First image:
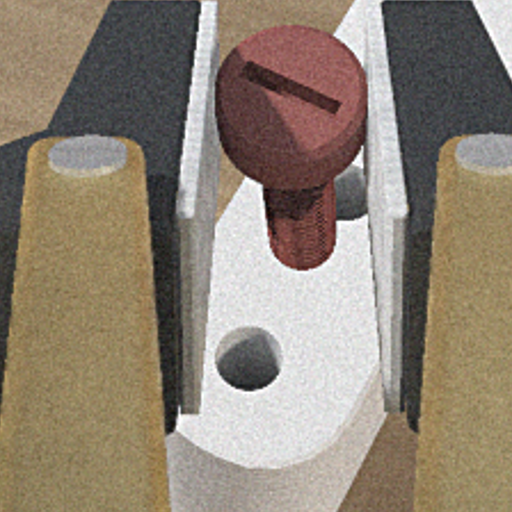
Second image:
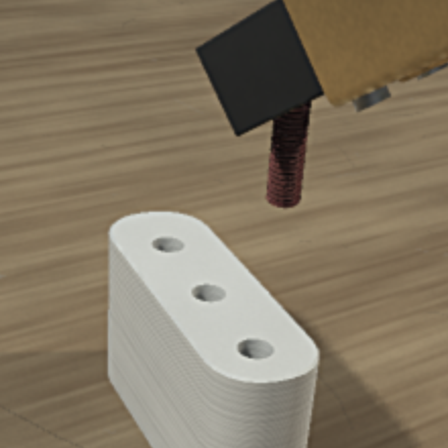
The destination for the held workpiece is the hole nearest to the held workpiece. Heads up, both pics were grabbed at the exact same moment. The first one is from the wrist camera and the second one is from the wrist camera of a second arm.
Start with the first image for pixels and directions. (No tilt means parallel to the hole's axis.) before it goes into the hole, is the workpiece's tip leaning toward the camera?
no
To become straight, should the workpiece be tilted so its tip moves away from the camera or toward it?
It should be tilted so its tip moves toward the camera.
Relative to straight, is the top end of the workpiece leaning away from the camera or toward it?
It leans 3 degrees toward the camera.
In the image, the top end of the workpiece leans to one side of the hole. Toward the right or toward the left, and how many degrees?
Toward the left, 5°
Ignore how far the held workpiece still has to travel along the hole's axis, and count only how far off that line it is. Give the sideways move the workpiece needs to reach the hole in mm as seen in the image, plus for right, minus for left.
-4 mm
